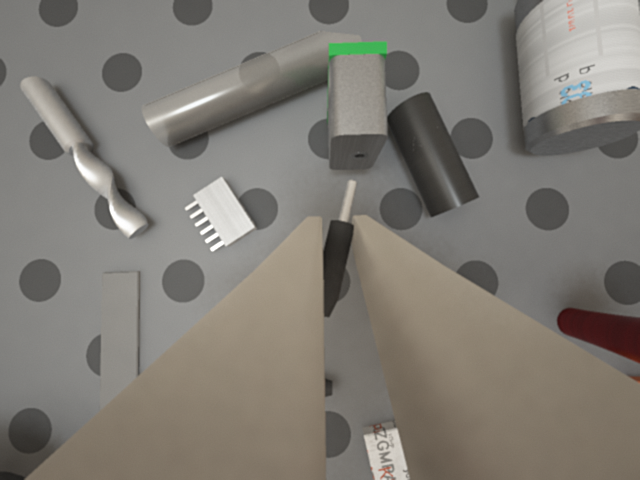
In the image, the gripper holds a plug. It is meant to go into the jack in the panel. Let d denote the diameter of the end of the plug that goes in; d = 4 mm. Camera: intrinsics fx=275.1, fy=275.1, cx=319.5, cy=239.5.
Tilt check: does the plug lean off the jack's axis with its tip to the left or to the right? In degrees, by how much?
14.0° right
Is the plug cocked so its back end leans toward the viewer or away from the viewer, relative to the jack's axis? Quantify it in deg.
7.5° toward
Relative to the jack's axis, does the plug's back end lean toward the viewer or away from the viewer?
toward
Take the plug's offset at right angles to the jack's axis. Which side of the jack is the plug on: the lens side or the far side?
the lens side
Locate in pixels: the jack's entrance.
(359, 155)
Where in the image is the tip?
(352, 181)
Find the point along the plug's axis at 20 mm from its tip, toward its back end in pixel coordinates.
(341, 228)
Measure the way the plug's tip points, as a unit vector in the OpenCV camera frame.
[0.24, -0.96, 0.15]
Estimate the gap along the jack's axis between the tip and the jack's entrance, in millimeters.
12.3
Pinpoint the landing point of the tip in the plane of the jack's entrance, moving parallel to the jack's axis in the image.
(351, 151)
